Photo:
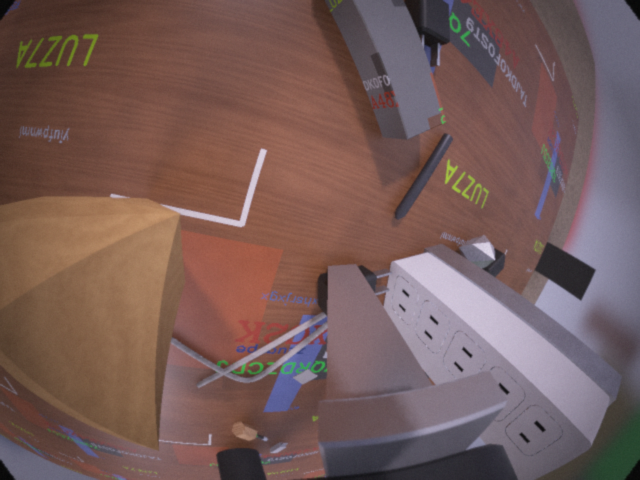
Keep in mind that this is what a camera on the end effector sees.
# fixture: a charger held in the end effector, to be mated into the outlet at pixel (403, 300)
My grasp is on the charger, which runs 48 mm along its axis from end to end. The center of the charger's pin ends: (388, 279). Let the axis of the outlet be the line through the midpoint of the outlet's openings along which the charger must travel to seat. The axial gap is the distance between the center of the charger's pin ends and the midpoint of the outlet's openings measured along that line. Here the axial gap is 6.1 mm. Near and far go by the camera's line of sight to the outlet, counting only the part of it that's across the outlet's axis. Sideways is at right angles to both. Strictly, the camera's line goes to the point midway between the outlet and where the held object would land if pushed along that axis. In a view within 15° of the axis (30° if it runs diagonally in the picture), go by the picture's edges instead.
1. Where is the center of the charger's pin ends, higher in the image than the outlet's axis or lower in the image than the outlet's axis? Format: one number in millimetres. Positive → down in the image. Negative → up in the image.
-16.7
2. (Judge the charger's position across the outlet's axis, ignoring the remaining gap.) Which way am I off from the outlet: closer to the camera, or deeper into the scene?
Deeper into the scene.
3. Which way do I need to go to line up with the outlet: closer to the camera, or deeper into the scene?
Closer to the camera.
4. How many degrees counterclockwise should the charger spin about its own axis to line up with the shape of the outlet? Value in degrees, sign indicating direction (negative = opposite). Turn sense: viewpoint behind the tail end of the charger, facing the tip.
-6
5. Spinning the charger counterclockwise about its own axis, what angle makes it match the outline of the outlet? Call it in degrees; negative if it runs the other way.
-6
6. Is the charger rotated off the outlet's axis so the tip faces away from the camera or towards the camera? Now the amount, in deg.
6 deg away
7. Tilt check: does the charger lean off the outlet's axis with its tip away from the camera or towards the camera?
Away
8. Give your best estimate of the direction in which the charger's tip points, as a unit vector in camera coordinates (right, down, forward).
[0.91, -0.13, 0.40]
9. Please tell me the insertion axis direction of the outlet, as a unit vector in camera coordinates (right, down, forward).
[0.94, -0.16, 0.30]
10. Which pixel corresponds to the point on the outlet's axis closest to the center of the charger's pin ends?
(396, 303)
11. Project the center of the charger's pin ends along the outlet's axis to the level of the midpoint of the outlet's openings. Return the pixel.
(395, 277)
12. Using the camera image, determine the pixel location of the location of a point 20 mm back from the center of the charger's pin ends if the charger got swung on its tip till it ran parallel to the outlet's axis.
(362, 286)
